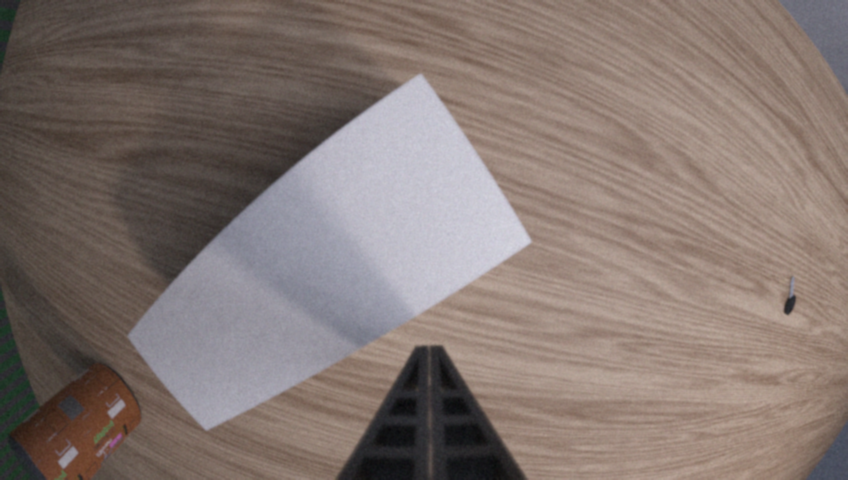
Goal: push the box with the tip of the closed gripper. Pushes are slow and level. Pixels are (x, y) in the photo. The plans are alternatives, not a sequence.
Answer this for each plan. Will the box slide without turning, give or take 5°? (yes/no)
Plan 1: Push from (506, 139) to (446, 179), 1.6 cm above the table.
yes
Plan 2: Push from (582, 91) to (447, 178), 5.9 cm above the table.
yes
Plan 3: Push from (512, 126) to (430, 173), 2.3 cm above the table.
yes
